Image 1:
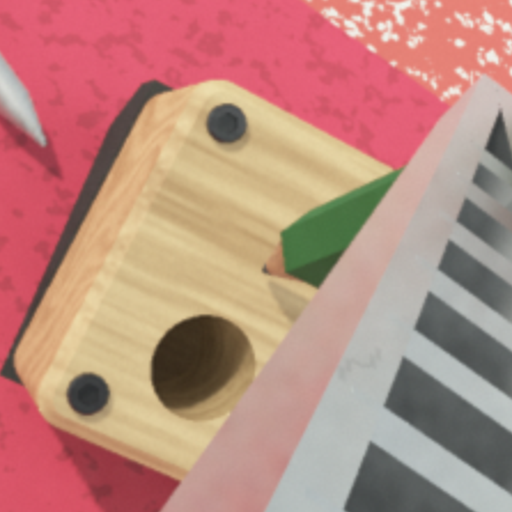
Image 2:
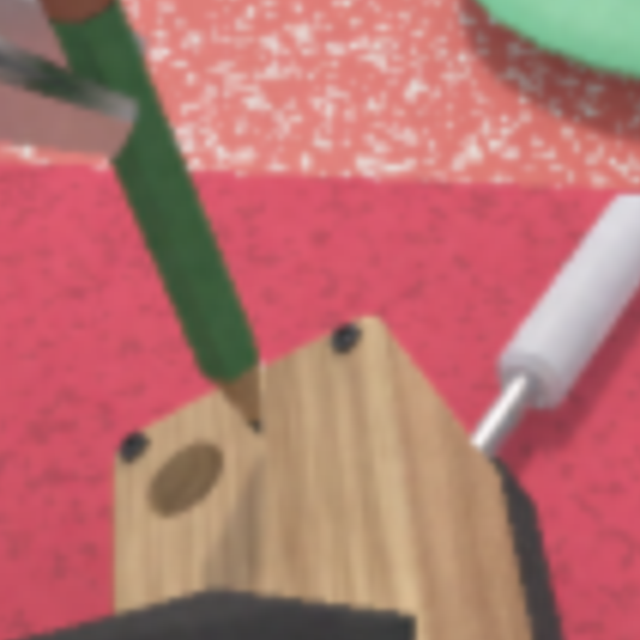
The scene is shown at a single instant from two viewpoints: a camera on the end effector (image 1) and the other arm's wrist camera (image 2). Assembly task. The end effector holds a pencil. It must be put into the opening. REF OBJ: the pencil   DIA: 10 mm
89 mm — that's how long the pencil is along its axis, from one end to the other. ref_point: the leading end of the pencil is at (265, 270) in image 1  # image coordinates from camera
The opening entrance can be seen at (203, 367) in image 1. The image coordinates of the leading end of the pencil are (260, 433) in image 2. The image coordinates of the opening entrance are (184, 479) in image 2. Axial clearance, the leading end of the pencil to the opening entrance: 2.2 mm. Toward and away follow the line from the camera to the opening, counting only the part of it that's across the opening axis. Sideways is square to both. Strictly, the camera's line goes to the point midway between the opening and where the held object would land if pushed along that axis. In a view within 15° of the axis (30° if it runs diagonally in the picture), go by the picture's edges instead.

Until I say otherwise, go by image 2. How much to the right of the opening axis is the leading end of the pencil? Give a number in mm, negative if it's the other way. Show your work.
Leading end at (260, 433), opening at (184, 479)
Gap along the axis ≈ 2.2 mm
Pushed straight in, it lands at (268, 442)
Its miss has a component of 86.9 px to the right
Scale that way ≈ 6.73 px/mm
Offset = 86.9 / 6.73 = 12.9 mm
Answer: 12.9
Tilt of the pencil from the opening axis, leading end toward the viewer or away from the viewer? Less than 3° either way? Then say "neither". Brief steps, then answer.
If it were straight, the pencil would be seen about 54° from end-on
It's seen about 46° from end-on
Its tail end leans 54 - 46 = 8° toward the viewer, so its leading end points away from the viewer
Answer: away
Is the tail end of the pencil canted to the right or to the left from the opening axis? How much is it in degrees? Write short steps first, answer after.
Leading end at (260, 433)
50 mm back along its center line: (156, 181)
If it were straight, that would be at (66, 207)
The difference has a component of 82.9 px to the right
At about 7.44 px/mm, that's 82.9 / 7.44 = 11.1 mm
Its tail end leans asin(11.1 / 50) = 13° that way, so its leading end points to the left
Answer: 13° right
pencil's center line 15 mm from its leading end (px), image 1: (312, 251)
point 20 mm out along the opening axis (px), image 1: (237, 389)
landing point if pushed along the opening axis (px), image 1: (261, 269)
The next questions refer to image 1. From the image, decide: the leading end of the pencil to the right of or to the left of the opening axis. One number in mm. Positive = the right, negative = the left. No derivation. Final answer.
7.7
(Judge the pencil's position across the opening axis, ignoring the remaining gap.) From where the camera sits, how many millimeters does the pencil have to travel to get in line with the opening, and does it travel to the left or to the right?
7.7 mm, to the left
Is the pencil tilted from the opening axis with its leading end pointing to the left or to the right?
left
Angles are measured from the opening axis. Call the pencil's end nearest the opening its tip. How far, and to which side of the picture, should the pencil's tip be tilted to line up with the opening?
9° to the right
